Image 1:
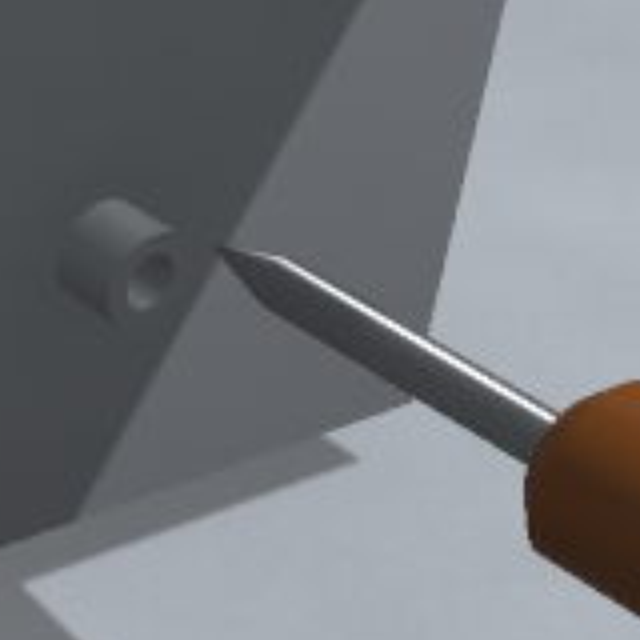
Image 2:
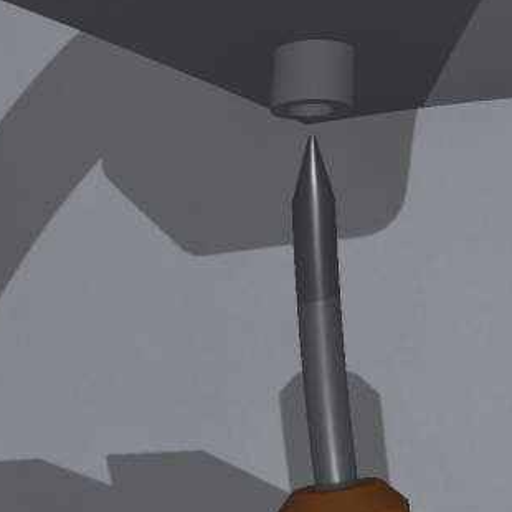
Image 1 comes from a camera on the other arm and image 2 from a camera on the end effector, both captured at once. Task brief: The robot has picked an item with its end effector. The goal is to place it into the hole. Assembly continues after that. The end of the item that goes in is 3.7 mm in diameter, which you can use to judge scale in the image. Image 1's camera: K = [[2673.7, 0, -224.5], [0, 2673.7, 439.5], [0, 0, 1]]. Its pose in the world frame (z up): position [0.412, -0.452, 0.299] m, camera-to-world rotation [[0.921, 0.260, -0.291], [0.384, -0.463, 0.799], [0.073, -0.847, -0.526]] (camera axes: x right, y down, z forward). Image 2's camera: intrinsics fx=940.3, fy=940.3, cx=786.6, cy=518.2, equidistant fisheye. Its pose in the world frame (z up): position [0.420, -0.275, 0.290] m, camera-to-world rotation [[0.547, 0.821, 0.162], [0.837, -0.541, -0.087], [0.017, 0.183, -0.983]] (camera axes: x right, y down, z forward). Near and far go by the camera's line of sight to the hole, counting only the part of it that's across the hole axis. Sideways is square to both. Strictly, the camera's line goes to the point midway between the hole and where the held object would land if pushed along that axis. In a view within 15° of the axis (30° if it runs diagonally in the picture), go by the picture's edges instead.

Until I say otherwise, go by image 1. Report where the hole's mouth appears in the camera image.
[150, 281]

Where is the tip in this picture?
[217, 246]

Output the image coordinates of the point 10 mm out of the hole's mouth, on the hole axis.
[254, 348]

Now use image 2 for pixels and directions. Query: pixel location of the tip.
[312, 136]

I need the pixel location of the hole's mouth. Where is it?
[311, 110]

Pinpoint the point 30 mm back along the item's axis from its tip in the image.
[338, 501]

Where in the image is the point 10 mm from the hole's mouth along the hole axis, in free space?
[308, 223]

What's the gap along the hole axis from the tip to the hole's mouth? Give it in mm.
3.4 mm

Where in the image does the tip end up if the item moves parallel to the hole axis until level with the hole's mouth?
[313, 96]

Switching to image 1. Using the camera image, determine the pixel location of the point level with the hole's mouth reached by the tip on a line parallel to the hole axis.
[183, 225]

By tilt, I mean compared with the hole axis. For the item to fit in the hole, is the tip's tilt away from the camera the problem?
No

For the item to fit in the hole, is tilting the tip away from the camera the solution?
Yes

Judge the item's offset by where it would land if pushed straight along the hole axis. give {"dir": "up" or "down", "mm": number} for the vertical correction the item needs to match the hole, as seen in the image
{"dir": "down", "mm": 4.3}

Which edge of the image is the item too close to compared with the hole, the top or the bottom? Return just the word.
top
